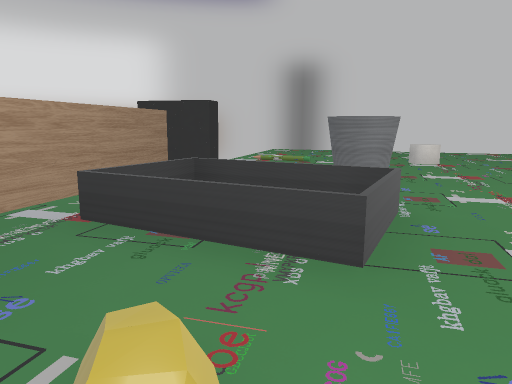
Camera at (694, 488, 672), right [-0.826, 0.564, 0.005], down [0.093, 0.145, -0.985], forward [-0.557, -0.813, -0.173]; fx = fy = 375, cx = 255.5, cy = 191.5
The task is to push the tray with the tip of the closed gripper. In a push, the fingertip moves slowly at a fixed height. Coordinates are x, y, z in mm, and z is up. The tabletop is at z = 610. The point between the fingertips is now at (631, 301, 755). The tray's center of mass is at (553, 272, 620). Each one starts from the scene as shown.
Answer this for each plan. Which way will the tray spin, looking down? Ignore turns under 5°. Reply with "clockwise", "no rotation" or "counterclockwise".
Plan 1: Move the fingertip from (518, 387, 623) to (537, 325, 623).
no rotation
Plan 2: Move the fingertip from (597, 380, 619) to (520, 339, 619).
counterclockwise
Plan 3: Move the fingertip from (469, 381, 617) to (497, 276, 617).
counterclockwise
